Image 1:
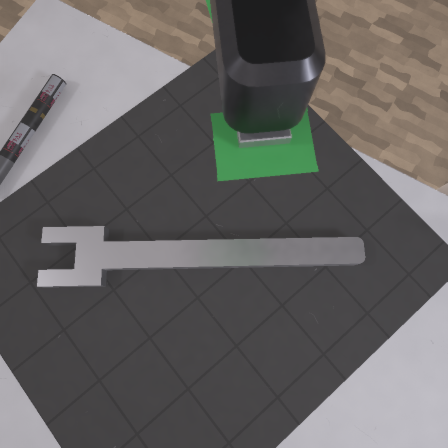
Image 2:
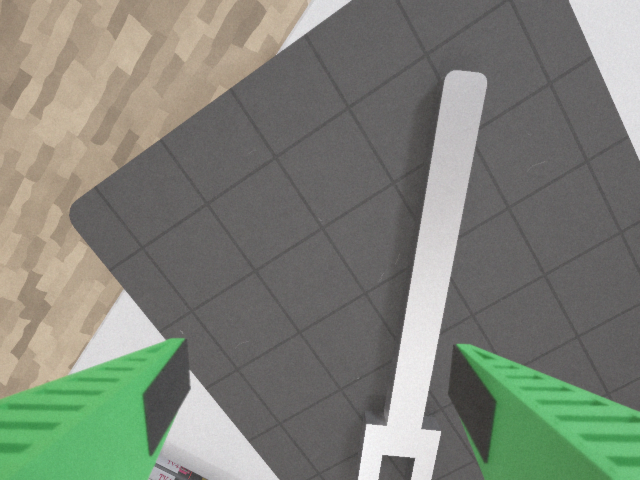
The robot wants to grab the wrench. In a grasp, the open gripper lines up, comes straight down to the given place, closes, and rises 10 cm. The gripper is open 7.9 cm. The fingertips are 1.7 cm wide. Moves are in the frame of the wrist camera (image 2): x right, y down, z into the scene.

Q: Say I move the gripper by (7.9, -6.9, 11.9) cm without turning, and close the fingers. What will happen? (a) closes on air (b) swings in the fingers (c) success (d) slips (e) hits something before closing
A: b

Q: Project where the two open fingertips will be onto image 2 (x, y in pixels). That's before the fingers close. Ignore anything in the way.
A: (381, 191) and (505, 193)

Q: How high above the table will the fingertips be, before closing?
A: 0.7 cm
